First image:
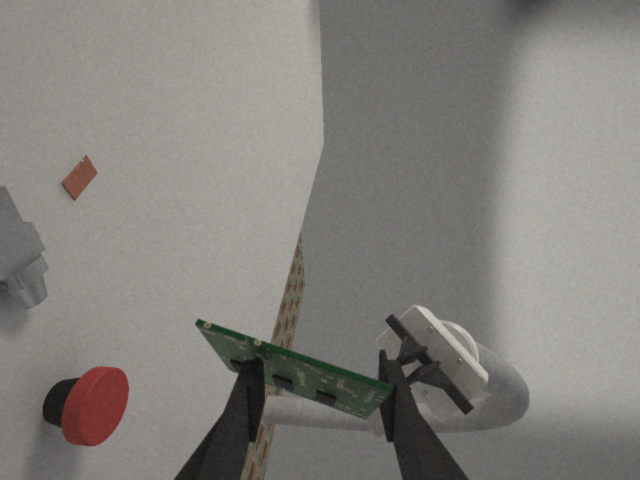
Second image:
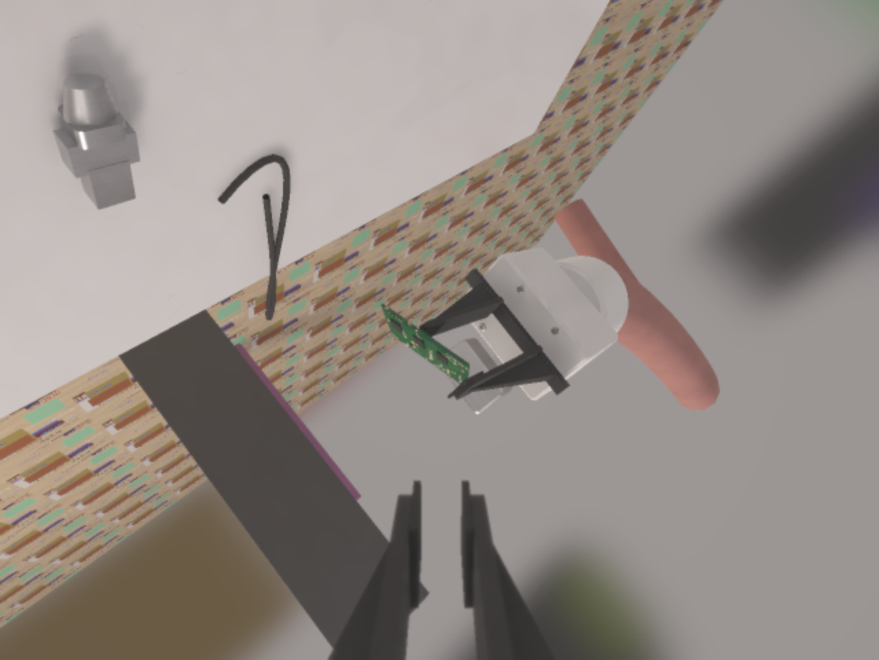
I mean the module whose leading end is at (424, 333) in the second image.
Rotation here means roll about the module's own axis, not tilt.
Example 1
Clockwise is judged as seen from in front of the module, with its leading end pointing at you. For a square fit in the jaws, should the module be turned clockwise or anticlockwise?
clockwise
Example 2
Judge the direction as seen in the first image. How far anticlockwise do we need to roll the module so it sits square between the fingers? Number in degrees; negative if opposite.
18
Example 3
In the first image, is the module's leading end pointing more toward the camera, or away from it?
away
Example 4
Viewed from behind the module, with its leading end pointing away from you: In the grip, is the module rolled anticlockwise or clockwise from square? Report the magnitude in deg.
18° clockwise
